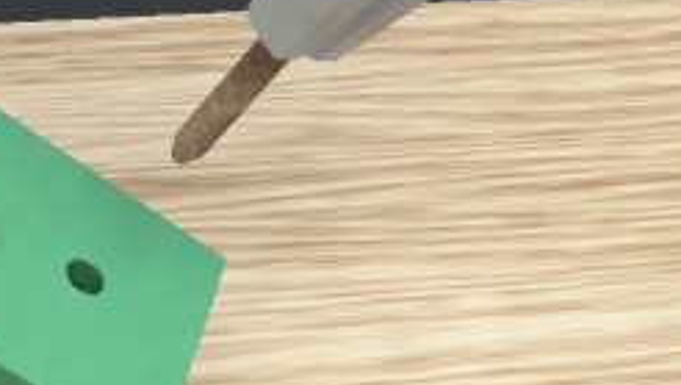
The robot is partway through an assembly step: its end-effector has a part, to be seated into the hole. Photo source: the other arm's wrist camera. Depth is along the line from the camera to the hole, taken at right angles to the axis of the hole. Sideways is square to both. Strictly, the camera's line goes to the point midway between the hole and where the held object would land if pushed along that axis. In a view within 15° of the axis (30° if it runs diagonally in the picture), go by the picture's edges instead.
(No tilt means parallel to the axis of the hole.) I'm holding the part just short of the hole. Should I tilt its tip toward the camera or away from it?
Away from the camera.

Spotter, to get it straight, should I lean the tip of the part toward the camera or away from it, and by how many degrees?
Away from the camera, 5°

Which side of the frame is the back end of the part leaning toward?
Right

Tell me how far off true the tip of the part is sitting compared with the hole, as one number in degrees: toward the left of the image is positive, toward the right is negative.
2°
